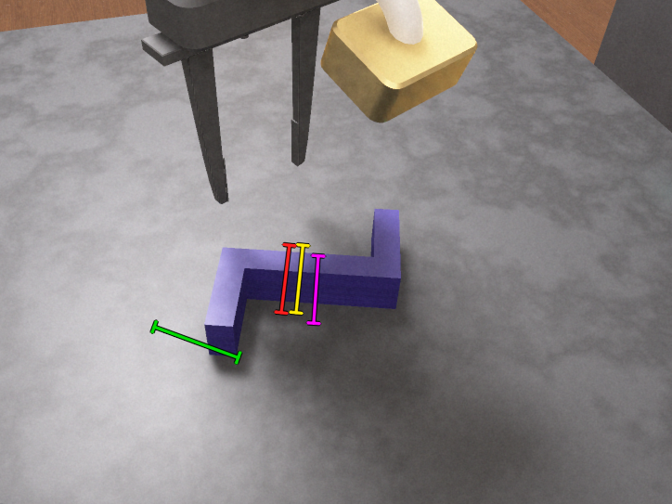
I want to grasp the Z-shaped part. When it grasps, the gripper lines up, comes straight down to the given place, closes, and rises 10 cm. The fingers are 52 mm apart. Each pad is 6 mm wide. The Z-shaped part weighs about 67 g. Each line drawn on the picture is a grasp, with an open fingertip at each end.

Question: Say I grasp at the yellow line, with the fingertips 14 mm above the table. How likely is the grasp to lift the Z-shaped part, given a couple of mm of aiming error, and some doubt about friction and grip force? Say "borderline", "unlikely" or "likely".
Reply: likely
